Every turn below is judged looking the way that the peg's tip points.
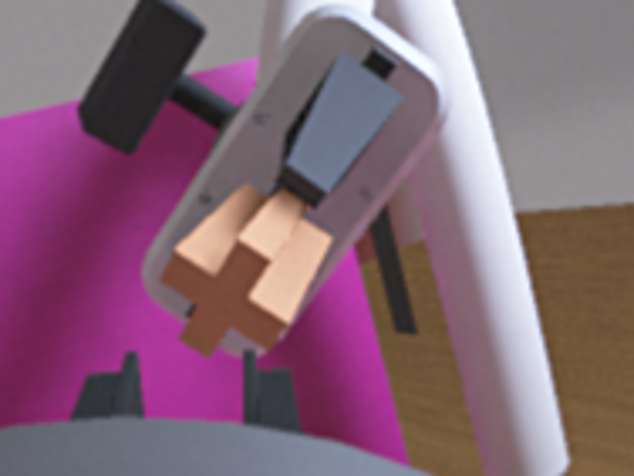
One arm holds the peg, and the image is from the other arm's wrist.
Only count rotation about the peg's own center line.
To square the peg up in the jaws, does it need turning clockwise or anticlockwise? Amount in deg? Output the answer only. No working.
3° anticlockwise
